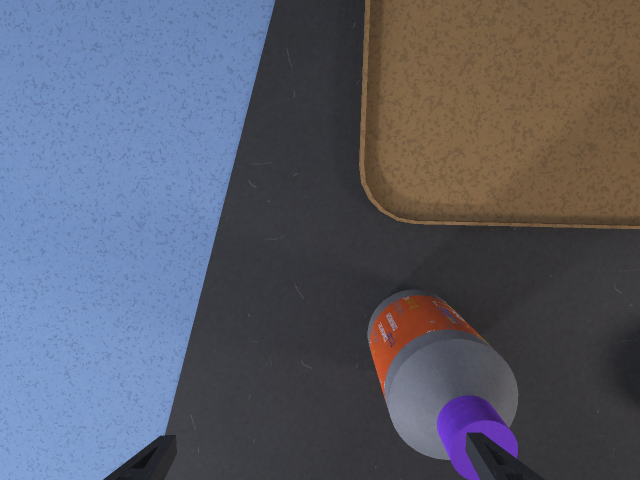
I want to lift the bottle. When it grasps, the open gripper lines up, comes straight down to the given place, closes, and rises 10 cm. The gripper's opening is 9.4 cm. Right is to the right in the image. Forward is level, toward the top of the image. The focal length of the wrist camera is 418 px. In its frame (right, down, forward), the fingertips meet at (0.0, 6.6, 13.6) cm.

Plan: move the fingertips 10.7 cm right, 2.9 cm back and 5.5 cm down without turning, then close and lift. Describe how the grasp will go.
A finger hits the bottle on the way in.
